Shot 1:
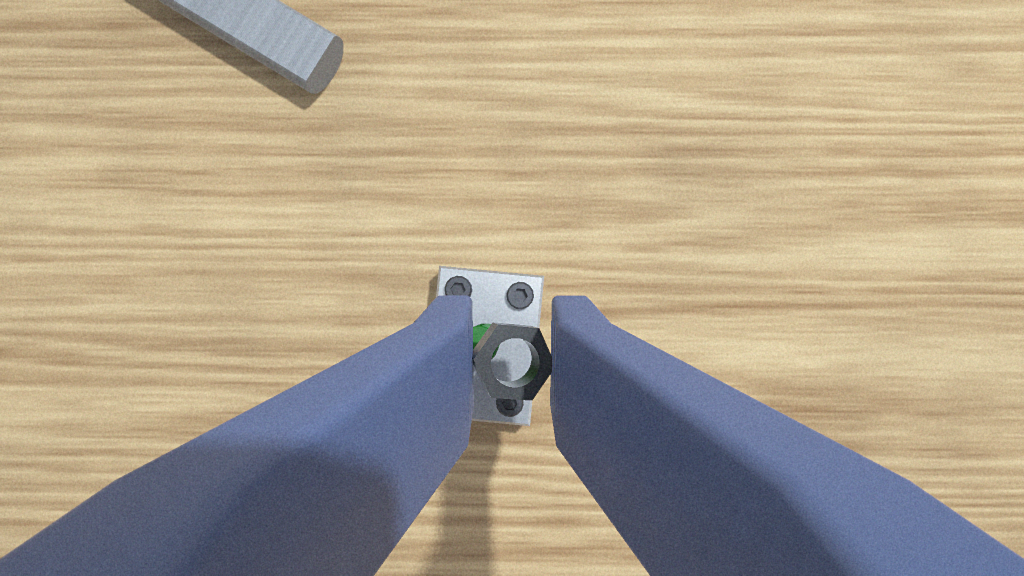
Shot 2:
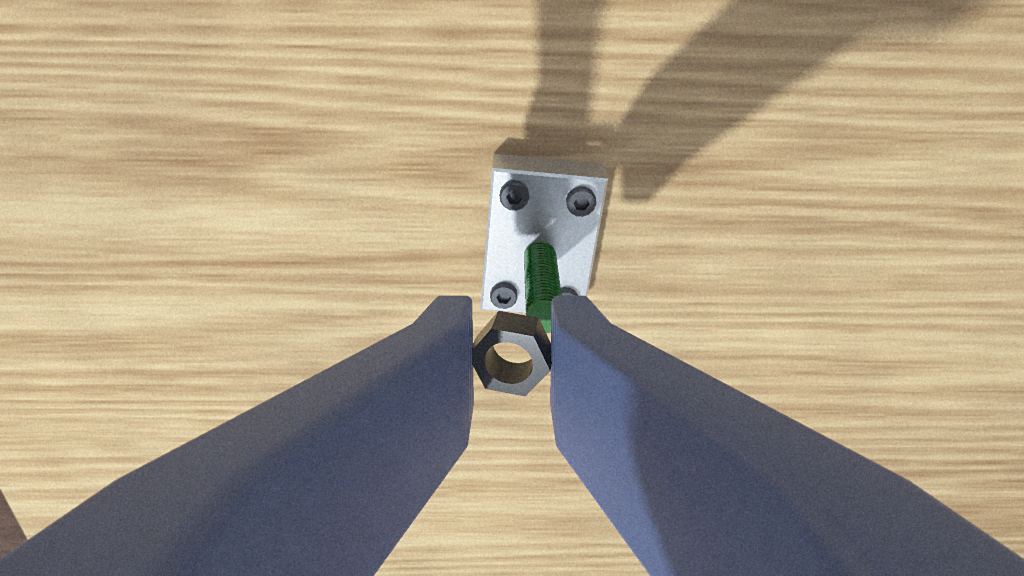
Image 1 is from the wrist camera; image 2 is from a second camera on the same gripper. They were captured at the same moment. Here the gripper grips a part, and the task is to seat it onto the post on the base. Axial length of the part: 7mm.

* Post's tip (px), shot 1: (479, 344)
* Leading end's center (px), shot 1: (508, 358)
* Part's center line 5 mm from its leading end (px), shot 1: (513, 361)
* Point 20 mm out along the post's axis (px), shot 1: (473, 350)
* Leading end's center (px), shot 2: (515, 343)
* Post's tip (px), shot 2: (545, 317)
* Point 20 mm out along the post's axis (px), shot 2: (550, 379)
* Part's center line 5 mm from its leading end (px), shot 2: (510, 357)
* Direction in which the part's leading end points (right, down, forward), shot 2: [0.18, -0.45, 0.88]
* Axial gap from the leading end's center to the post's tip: 11.6 mm
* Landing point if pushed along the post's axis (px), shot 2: (515, 309)
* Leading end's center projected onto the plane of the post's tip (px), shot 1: (508, 354)
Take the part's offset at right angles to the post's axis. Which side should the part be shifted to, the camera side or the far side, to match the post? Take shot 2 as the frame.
The far side, 2.2 mm.
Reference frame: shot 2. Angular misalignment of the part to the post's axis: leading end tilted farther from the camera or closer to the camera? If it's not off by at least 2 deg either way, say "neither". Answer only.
Farther
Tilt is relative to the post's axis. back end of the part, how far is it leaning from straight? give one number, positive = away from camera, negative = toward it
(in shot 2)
-3°
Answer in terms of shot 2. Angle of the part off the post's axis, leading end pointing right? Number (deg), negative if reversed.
+10
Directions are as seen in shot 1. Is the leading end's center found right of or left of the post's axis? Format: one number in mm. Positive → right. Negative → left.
+6.1
